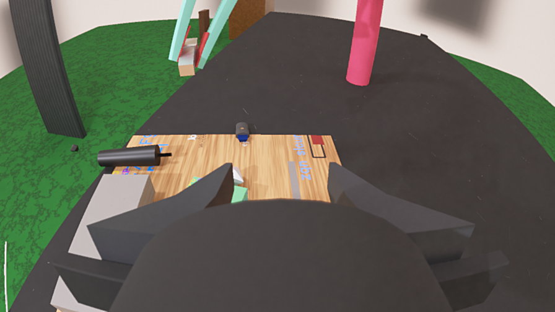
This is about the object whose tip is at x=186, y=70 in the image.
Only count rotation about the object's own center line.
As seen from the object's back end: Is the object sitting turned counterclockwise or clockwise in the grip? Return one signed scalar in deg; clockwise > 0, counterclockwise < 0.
+31

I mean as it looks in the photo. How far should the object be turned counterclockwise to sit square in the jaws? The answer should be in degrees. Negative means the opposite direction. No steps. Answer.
-31

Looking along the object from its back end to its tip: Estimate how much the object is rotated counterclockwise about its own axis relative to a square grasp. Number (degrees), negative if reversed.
-31
